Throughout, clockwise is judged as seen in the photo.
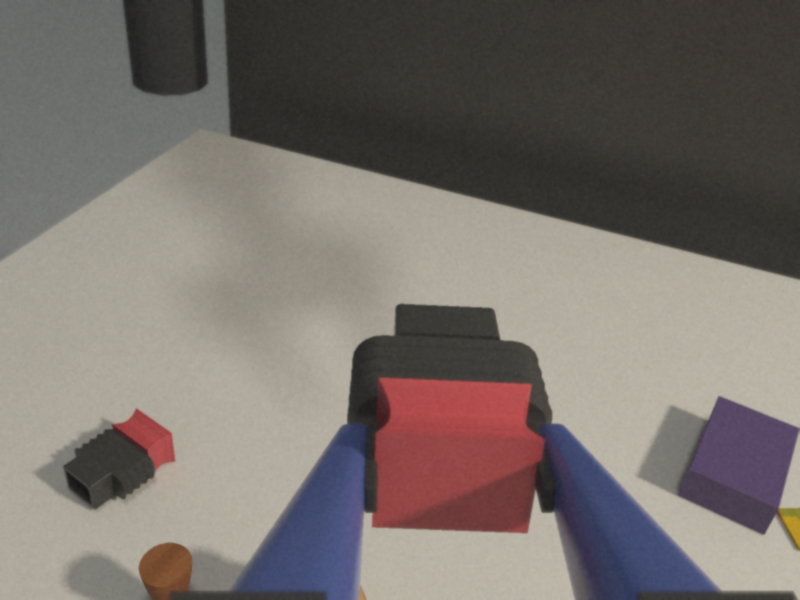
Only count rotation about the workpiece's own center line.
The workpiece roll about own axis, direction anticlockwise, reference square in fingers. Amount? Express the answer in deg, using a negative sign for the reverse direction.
-3.0

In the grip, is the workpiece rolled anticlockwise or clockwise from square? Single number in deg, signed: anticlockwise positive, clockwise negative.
-3.0
